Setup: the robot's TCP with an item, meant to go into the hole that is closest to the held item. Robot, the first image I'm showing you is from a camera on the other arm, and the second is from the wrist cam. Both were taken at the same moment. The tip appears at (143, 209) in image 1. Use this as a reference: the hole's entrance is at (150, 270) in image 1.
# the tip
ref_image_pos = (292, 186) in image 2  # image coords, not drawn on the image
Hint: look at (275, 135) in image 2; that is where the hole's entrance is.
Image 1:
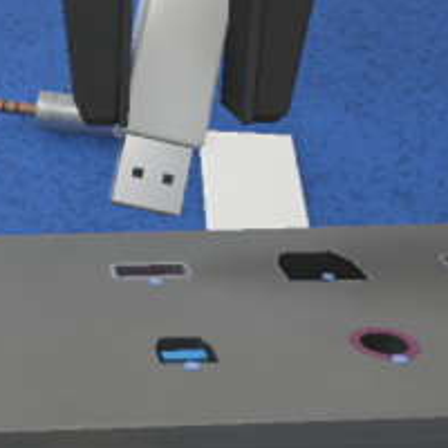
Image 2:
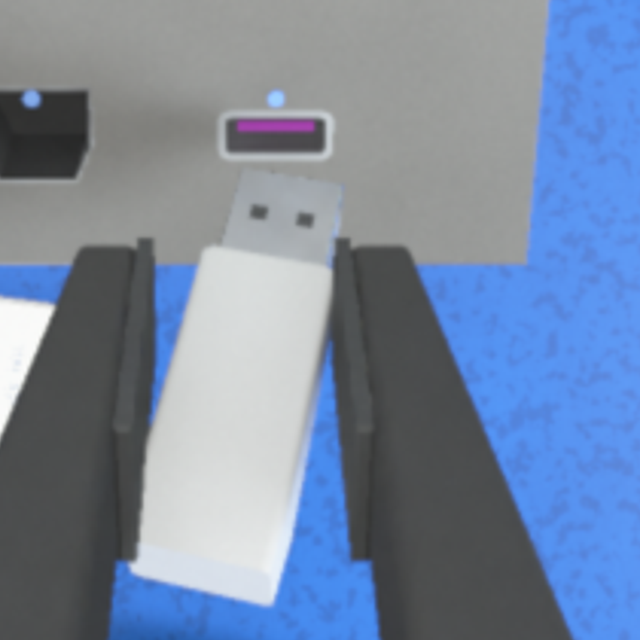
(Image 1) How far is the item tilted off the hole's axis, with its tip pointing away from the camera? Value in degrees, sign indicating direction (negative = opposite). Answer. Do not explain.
-26

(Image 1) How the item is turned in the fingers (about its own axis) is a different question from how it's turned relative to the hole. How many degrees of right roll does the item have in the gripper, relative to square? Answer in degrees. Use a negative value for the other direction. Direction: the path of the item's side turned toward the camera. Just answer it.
+3

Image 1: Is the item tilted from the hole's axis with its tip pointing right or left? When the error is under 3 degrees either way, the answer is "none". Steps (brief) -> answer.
Tip at (143, 209)
30 mm back along its center line: (177, 40)
If it were straight, that would be at (150, 33)
The difference has a component of 27.2 px right
At about 6.07 px/mm, that's 27.2 / 6.07 = 4.5 mm
Its rear end leans asin(4.5 / 30) = 9° that way, so its tip points left
So: Left
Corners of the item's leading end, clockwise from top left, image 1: (107, 203), (112, 201), (180, 215), (173, 217)
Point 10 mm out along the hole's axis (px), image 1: (152, 218)
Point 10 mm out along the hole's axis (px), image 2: (277, 178)
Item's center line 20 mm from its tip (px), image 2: (254, 343)
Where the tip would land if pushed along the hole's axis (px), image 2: (289, 136)
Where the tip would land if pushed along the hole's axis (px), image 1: (140, 270)

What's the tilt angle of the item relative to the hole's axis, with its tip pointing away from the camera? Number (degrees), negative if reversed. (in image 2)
-23

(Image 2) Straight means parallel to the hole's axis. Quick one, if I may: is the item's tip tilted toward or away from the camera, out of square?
Toward
